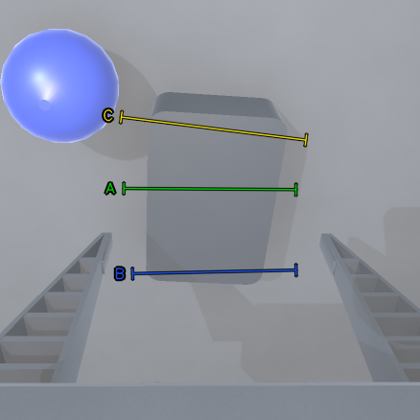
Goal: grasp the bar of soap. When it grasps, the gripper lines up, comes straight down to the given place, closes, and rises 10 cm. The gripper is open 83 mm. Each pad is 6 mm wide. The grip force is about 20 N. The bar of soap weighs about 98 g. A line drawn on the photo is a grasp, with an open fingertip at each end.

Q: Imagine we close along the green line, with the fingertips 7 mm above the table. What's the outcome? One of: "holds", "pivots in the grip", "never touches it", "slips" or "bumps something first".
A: holds
